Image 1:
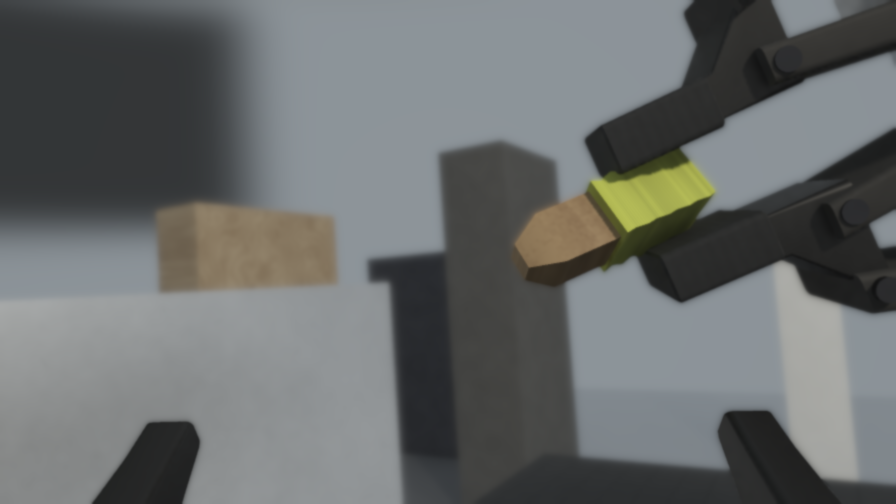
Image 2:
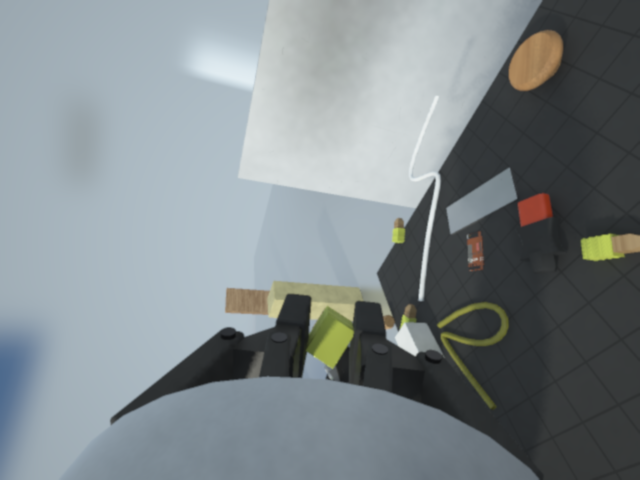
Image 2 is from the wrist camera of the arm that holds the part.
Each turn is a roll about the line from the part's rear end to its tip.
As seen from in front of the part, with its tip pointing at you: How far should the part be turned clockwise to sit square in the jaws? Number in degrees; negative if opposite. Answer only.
+26.9
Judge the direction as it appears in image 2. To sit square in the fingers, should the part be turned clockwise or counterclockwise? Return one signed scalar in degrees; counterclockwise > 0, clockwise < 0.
+26.9
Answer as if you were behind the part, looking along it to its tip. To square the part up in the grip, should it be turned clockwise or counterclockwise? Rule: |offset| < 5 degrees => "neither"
Counterclockwise
